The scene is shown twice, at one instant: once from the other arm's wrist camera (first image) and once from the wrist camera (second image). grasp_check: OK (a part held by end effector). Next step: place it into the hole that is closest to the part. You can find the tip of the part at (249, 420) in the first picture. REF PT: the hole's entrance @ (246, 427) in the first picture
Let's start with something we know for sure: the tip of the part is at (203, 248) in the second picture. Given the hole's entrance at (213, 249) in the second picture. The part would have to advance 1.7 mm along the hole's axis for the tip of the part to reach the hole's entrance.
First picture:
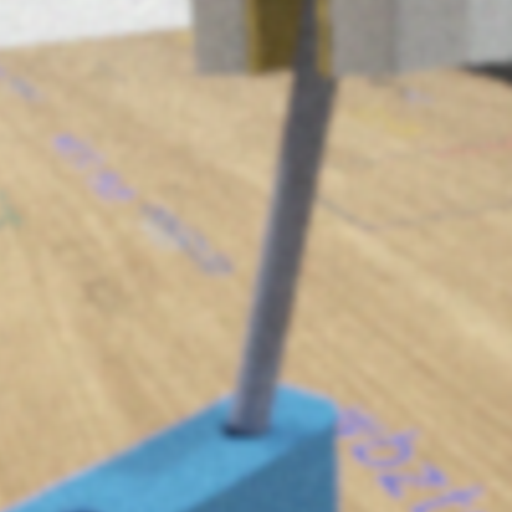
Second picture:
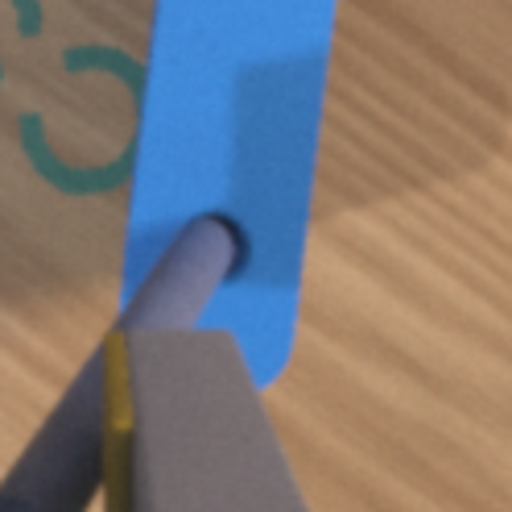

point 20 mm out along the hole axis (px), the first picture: (239, 303)
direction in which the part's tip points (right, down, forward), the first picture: [-0.17, 0.90, 0.39]
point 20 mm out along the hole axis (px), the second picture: (219, 301)
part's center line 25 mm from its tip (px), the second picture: (151, 329)
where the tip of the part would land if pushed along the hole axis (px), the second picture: (203, 244)
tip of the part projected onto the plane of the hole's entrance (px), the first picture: (250, 430)

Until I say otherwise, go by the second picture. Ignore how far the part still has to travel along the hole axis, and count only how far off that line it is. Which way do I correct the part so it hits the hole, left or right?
right

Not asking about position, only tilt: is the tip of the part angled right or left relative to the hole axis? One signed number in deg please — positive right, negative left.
12

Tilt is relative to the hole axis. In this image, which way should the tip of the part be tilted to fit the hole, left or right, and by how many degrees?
Left, 12 degrees

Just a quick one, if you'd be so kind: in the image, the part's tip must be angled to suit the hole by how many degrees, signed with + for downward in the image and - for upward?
+3°

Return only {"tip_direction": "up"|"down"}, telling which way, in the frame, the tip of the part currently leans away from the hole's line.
{"tip_direction": "up"}
